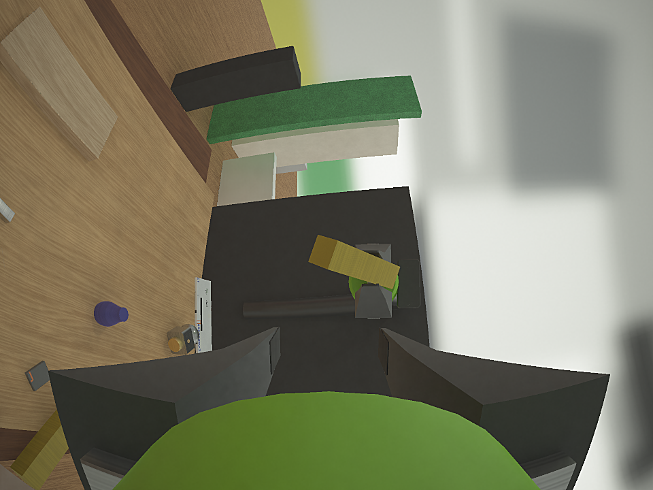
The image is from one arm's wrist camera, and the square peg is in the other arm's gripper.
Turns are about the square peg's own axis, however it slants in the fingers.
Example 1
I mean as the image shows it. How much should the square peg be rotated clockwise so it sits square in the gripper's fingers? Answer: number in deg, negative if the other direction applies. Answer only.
-20
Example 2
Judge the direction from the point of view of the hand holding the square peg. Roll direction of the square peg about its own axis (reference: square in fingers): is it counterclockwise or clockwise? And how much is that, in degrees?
20° counterclockwise
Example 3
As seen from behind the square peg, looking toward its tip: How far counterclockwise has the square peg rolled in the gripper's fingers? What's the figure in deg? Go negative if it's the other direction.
20
